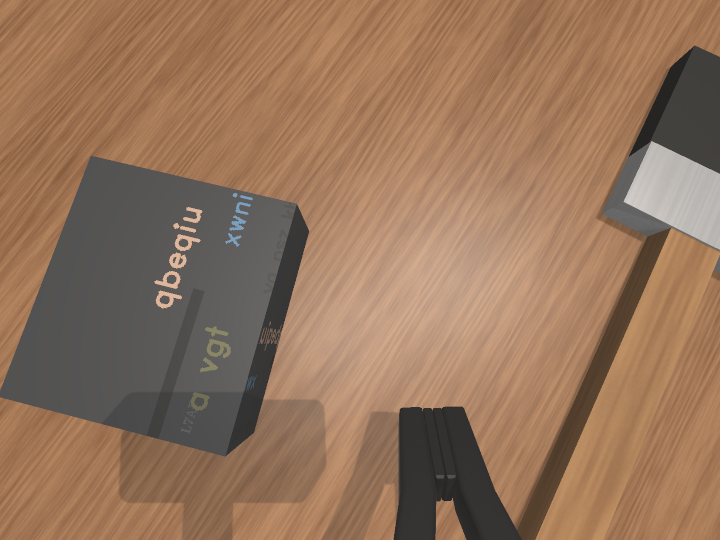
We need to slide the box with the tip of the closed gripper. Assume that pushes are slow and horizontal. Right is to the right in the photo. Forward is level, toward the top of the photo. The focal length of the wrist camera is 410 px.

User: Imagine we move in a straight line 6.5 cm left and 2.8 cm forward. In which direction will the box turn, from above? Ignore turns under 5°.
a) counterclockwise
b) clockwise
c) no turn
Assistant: c
